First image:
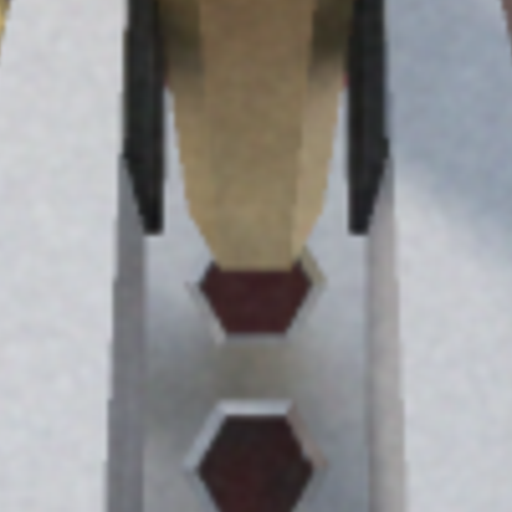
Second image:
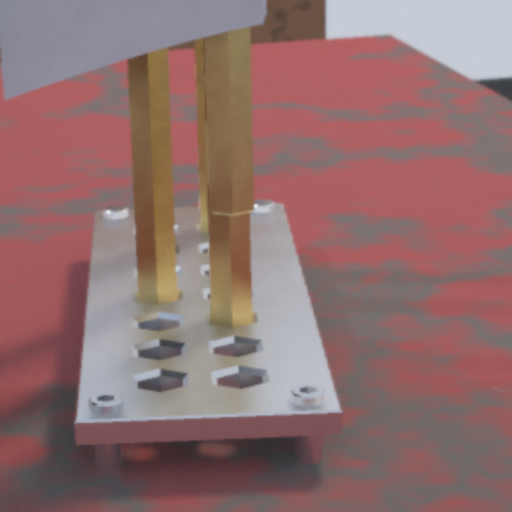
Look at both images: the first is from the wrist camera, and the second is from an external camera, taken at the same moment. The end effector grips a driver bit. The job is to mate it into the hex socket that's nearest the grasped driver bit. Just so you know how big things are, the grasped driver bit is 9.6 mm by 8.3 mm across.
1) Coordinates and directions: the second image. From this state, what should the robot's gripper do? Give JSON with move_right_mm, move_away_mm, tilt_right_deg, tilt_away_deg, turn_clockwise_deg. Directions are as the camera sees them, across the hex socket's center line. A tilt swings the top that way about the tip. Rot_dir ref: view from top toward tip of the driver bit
{"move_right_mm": 0.0, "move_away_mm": 0.0, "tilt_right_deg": 0, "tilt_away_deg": 0, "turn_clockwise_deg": 0}
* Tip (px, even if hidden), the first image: (255, 212)
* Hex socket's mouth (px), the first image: (255, 282)
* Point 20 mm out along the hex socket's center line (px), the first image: (255, 234)
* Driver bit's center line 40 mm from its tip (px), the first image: (255, 48)
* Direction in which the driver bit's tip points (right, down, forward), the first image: [0.00, 0.39, 0.92]
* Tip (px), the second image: (231, 210)
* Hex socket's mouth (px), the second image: (235, 346)
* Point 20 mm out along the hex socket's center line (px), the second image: (232, 248)
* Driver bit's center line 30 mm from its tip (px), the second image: (227, 53)
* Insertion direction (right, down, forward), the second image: [0.04, 0.94, 0.33]
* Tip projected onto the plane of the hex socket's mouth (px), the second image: (235, 346)
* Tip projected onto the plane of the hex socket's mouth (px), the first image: (255, 282)
